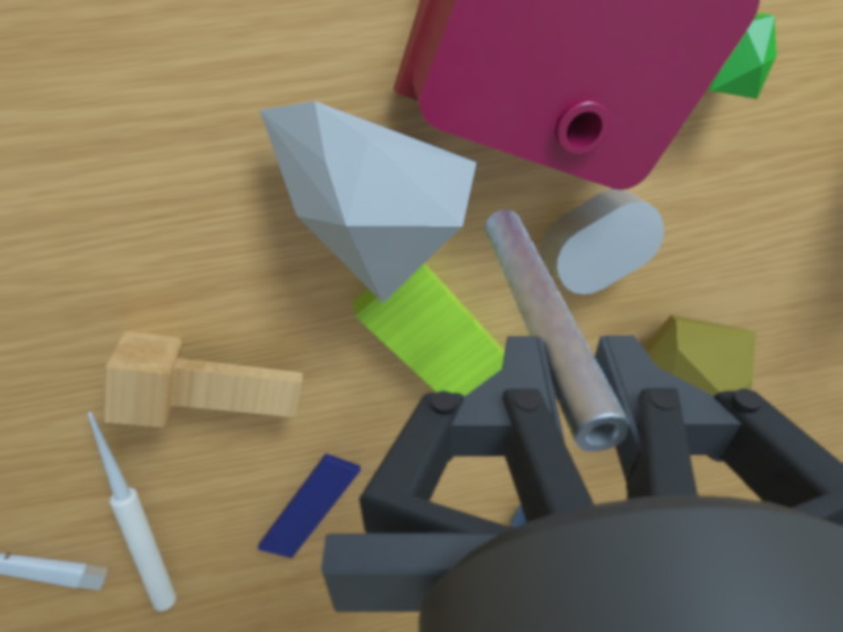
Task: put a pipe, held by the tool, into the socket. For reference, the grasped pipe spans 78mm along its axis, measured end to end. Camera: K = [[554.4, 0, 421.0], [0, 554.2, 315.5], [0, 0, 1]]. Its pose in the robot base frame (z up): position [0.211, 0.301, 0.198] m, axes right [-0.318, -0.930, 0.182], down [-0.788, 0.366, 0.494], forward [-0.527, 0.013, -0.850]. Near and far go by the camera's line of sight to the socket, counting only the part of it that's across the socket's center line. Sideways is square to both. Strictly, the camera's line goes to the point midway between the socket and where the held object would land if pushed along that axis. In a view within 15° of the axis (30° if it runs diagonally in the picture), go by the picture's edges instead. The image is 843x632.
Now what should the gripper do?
Tilt the pipe's back end 2° further from the camera, pivoting on its tip. Shift the pipe 33.5 mm to the right and 1.1 mm nearer to the camera. Then guide it straight in.
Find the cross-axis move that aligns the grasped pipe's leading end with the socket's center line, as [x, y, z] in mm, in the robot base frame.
[10.8, -31.3, 5.6]
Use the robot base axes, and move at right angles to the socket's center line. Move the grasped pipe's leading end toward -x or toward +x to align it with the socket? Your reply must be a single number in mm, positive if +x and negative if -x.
10.8
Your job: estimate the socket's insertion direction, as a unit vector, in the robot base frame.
[0.15, -0.12, -0.98]
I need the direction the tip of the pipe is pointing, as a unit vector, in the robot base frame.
[0.10, -0.11, -0.99]
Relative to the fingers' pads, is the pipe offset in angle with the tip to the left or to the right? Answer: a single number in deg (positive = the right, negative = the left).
-7
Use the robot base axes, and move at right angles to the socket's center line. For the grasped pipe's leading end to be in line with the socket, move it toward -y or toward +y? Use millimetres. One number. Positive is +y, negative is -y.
-31.3
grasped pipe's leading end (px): [502, 225]
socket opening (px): [584, 129]
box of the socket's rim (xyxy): [566, 111, 602, 147]
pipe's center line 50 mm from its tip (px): [555, 335]
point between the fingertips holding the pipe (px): [566, 351]
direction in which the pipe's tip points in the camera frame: [-0.12, -0.61, 0.78]
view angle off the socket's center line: 31°
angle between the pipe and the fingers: 8°
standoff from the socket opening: 18.2 mm
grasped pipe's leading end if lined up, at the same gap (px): [606, 156]
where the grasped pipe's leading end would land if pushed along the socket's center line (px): [489, 195]
